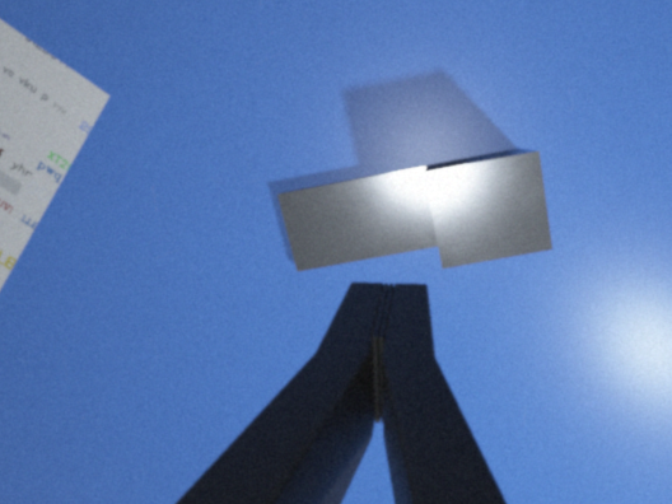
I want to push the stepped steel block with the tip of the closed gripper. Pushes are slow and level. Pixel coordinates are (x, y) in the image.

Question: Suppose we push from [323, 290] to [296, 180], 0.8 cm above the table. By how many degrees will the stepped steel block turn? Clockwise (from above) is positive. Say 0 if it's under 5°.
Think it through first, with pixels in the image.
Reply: In the image, it goes mostly up.
The center of mass is at [455, 206]. Projected to the push's height, it's at [454, 202].
The push's line passes left of the center of mass.
Pushing up, left of the center of mass, turns it clockwise.
Answer: 32
